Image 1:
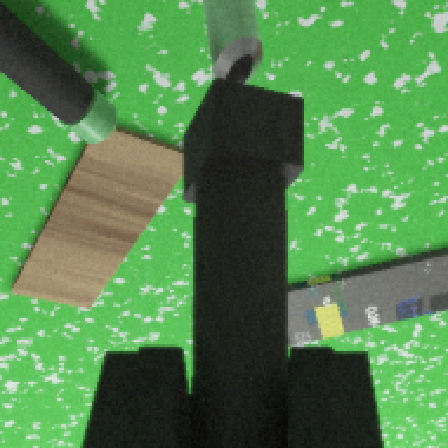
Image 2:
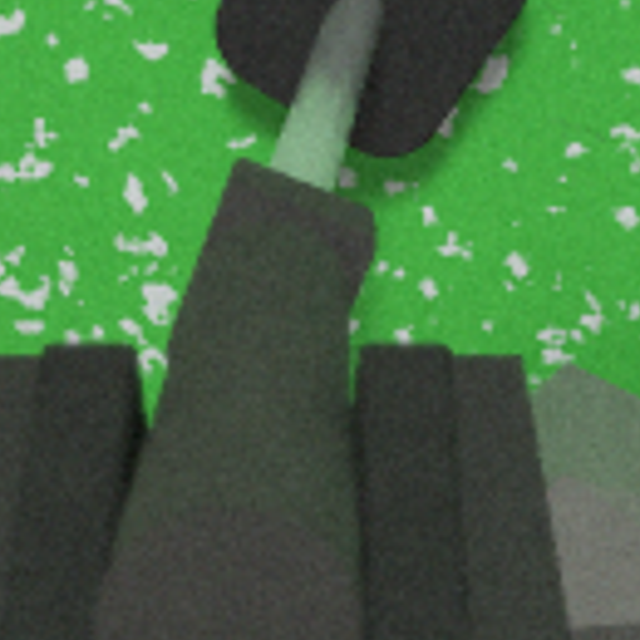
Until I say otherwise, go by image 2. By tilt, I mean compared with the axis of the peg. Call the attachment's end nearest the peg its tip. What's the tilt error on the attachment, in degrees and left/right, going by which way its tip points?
3.0° left
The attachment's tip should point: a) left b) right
b
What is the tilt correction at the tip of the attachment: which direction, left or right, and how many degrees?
Right, 3.0°
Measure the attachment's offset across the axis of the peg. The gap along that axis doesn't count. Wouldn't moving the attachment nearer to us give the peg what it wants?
No
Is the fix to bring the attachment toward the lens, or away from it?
Away from the lens, 1.6 mm.
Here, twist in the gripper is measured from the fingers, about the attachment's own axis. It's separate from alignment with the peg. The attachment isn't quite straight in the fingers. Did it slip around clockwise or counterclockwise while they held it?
It slipped around clockwise, 22.0 degrees.
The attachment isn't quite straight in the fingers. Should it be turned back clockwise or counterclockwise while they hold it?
It should be turned back counterclockwise, 22.0 degrees.
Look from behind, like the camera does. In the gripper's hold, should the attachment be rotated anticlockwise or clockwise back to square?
It should be rotated anticlockwise by 22.0 degrees.
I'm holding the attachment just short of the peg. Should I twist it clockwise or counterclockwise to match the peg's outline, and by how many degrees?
Clockwise, 9.5 degrees.
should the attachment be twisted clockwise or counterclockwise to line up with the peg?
clockwise
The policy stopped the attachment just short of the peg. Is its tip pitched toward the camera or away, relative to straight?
Its tip is pitched away from the camera.
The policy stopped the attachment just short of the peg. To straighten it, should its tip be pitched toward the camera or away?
Its tip should be pitched toward the camera.
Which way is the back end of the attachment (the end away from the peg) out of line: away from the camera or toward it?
Toward it
